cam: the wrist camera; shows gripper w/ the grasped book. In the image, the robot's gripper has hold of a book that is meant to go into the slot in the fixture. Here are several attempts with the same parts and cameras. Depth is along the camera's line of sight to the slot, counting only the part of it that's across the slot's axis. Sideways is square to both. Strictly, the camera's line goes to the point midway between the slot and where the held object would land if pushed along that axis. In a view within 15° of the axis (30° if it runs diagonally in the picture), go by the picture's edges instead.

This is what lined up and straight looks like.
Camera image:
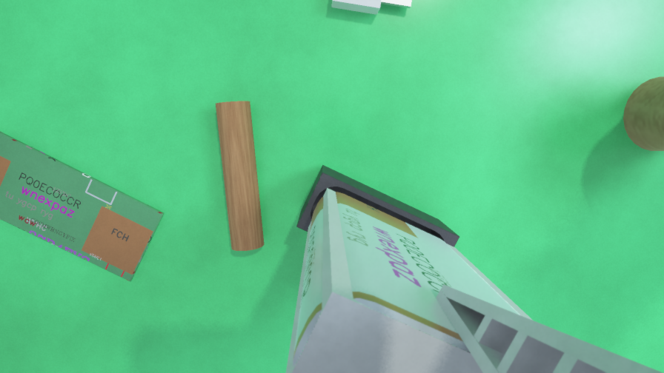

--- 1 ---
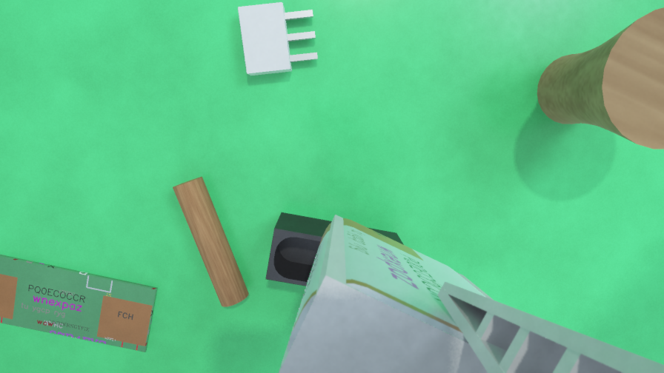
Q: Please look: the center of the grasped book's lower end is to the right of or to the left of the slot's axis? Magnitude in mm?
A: Right, 27 mm
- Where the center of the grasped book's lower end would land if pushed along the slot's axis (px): (379, 242)

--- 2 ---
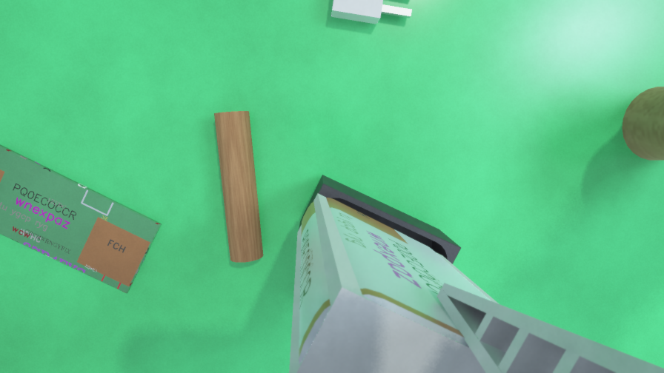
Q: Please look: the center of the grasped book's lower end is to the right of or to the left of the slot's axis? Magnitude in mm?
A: Left, 4 mm
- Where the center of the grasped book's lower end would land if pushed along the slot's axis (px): (368, 239)

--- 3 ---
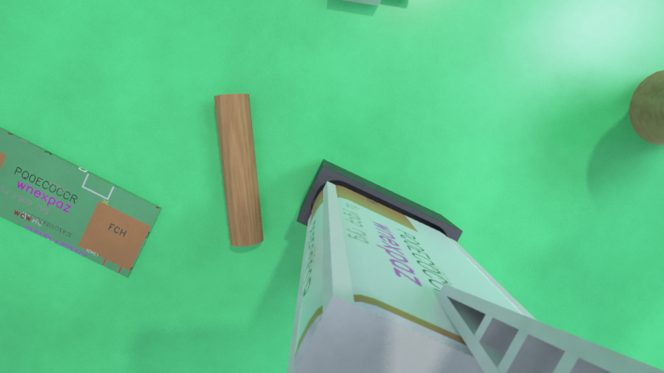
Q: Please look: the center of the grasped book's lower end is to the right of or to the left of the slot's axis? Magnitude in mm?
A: 0 mm
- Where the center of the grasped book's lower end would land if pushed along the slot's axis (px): (379, 227)

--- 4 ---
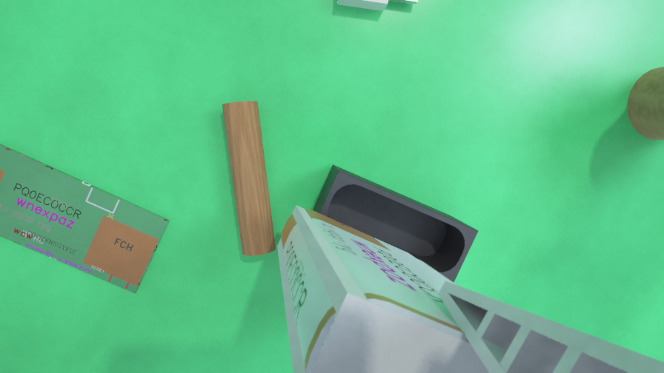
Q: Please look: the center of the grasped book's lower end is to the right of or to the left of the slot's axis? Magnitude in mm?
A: Left, 23 mm
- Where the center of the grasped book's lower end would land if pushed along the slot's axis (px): (349, 250)

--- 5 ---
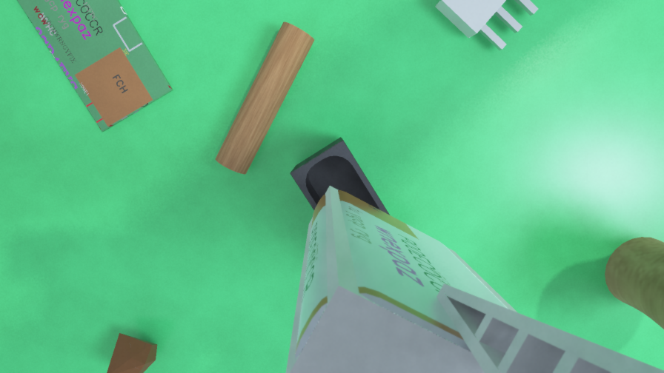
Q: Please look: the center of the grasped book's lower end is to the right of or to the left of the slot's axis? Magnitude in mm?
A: Right, 8 mm
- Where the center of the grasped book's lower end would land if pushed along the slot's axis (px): (379, 233)
